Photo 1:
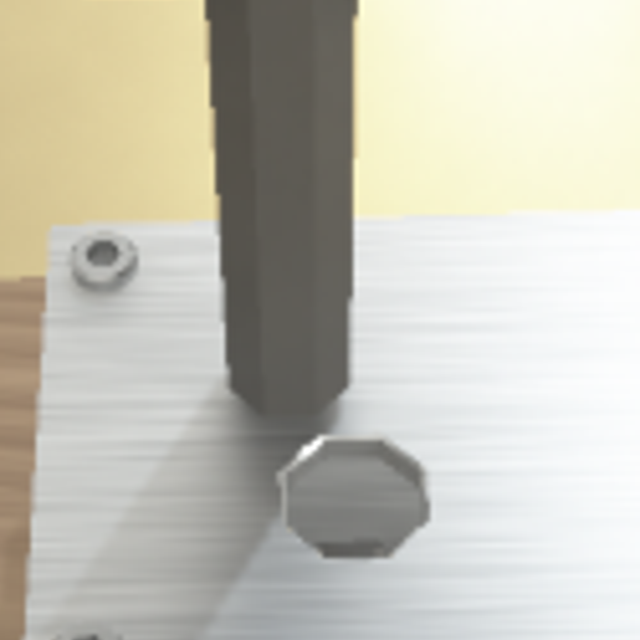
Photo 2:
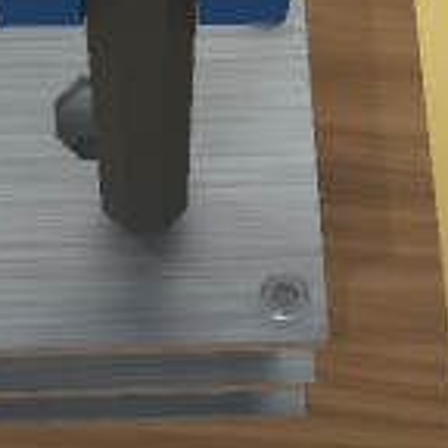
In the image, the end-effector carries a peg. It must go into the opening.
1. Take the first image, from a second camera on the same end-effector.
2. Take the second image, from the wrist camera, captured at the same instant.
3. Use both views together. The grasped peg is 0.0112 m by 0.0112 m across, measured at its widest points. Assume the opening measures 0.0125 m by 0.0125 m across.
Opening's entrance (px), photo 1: (354, 495)
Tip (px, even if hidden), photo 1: (288, 370)
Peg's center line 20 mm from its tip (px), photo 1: (286, 230)
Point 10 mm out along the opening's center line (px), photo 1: (356, 432)
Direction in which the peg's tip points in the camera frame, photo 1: [-0.01, 0.63, 0.78]
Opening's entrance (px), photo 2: (101, 116)
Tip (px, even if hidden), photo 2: (144, 194)
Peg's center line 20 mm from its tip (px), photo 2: (142, 127)
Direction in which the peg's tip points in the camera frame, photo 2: [-0.01, 0.37, 0.93]
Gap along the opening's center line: 2.0 mm
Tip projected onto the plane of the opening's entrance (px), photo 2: (144, 200)
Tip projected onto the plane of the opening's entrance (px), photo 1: (289, 383)

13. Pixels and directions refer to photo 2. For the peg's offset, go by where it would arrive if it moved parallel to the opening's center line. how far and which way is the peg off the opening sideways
5.2 mm right

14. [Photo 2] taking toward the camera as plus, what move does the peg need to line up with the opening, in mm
-12.7 mm

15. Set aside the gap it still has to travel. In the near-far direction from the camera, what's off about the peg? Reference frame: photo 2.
It's too near the camera.
